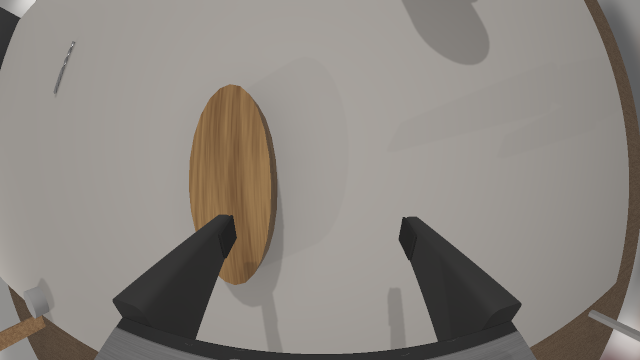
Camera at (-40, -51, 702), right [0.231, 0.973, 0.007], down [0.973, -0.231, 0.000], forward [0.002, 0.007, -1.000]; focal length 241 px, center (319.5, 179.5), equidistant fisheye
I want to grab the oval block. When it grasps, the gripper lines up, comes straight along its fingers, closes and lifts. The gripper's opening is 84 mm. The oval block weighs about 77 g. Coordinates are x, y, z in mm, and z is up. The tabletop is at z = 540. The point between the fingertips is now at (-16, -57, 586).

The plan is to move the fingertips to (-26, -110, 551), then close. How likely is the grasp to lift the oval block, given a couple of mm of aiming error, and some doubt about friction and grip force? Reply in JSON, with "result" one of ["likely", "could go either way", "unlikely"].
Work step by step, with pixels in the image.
Open fingertips: (182, 217) and (298, 223)
Their height above the table: 11 mm
Way in: clear.
The fingers overlap it by 15 mm from their tips.
Width at the pads: 52 mm
Once gripped, the pads press on it about 5° from head-on.
Weight: about 77 g
Center of mass: (233, 184)
The pads can hold that.
Answer: {"result": "likely"}

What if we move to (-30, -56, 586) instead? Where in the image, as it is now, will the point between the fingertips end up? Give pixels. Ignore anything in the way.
(312, 202)

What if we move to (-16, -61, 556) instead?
(311, 220)

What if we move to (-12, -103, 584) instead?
(235, 253)

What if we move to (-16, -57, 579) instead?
(317, 226)
